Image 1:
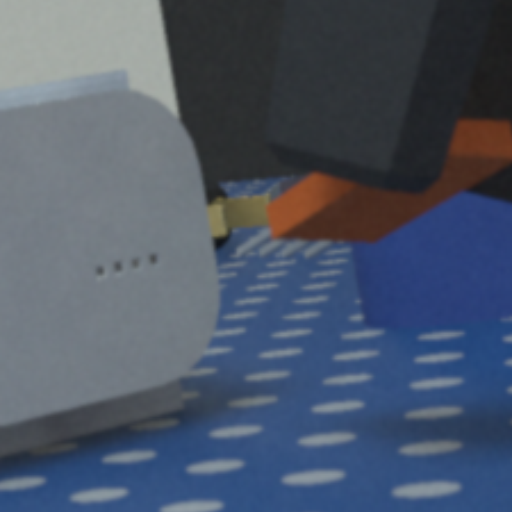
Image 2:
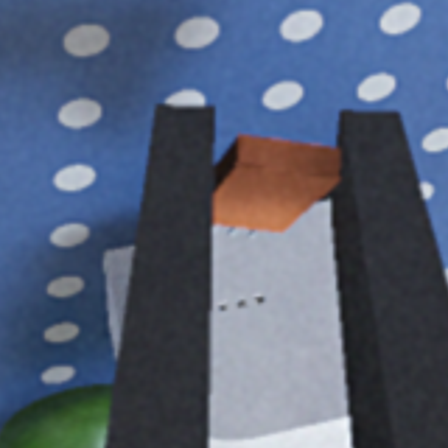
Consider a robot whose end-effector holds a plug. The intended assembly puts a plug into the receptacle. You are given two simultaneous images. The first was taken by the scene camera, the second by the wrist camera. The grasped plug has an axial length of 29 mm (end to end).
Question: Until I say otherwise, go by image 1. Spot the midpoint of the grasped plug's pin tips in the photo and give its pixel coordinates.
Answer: [274, 253]
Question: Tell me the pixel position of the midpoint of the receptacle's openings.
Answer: [128, 265]
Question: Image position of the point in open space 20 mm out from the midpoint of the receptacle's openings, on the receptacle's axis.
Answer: [269, 257]
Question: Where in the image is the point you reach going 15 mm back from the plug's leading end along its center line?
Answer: [362, 197]
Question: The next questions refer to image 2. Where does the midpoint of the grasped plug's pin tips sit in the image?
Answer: [221, 231]
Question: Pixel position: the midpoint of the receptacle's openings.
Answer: [232, 304]
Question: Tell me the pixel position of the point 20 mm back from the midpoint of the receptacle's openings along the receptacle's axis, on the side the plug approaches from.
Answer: [238, 221]
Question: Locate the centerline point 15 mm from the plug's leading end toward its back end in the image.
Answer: [253, 196]
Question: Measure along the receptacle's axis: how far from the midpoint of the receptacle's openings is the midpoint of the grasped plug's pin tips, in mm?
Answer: 18.7 mm
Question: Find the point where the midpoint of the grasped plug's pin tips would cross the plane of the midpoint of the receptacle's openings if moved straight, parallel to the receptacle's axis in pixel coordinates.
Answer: [217, 308]
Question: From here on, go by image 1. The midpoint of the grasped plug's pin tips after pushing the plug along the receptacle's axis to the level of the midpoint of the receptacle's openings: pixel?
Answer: [142, 261]
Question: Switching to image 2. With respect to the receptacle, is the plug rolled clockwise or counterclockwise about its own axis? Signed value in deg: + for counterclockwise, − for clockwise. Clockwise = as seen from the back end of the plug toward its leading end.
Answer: -13.9
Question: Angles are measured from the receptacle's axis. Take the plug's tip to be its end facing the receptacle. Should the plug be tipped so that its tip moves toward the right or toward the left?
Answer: Its tip should move toward the right.
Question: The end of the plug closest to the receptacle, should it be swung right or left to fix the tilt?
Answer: It should be swung right.
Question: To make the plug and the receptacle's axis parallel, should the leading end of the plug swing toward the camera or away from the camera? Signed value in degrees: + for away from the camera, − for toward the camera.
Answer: -17.2
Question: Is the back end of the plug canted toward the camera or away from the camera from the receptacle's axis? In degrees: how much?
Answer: 17.2° toward
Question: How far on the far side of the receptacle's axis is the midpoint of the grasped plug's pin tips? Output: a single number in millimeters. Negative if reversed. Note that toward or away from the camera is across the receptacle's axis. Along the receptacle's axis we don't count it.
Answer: -0.7
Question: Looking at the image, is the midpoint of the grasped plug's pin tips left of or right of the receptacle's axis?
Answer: left
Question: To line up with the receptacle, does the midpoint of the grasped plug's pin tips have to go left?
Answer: no
